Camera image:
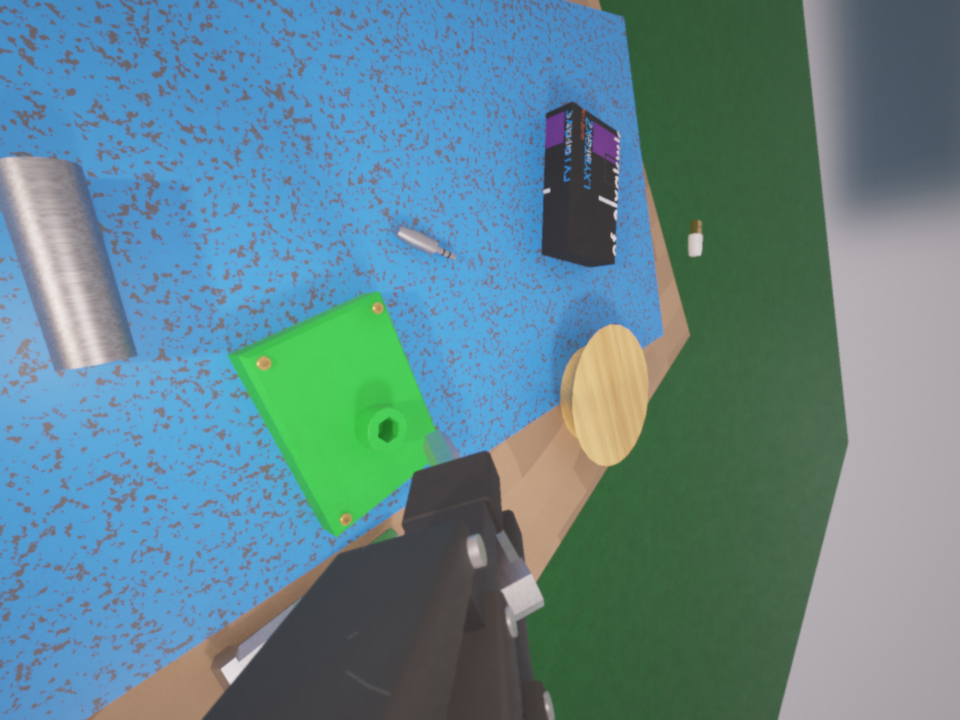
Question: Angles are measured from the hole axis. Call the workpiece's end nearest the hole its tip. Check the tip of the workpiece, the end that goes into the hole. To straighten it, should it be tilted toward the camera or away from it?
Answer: Toward the camera
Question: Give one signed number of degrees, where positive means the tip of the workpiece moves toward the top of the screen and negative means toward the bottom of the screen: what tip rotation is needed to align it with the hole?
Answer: -20
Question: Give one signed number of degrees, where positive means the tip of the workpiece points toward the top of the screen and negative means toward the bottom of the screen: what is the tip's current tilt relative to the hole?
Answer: 20
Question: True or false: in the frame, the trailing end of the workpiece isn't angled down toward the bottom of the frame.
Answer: False
